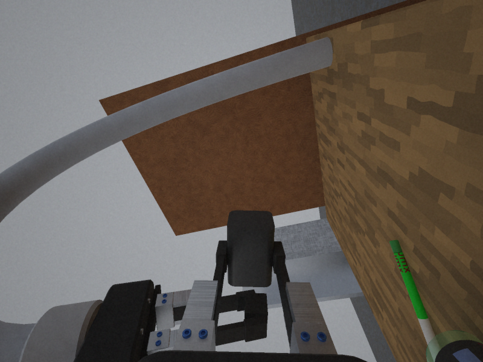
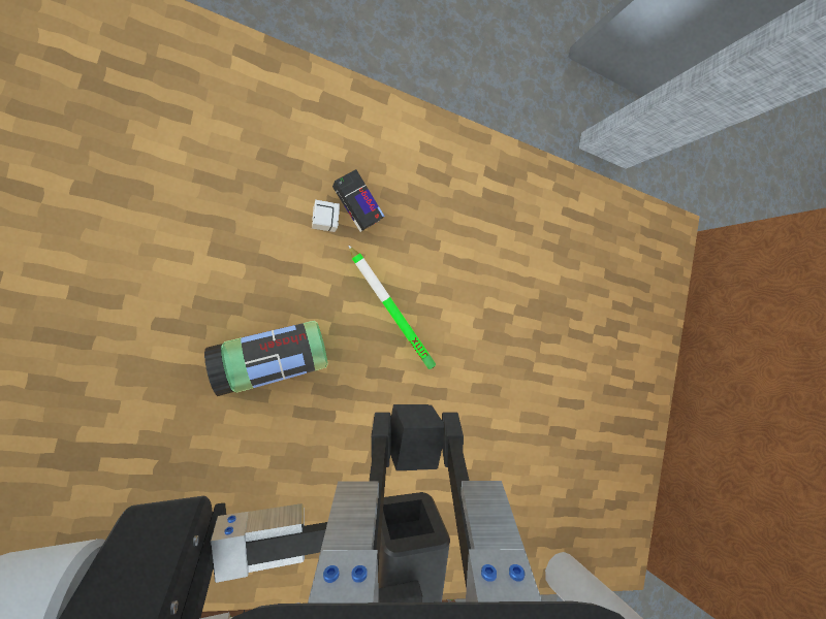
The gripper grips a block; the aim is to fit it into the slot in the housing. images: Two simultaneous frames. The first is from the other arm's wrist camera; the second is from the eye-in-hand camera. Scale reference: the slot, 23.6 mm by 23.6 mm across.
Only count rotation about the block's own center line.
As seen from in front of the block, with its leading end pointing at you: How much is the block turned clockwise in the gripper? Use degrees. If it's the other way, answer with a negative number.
15.7

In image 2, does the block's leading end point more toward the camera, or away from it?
Away

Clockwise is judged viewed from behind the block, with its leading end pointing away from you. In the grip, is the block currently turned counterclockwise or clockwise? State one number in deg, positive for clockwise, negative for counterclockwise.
-15.7

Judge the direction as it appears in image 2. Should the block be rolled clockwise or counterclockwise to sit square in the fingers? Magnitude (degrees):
Clockwise, 15.7 deg

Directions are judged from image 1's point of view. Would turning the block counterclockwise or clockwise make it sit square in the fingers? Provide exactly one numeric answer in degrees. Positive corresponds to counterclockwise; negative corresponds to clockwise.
15.7
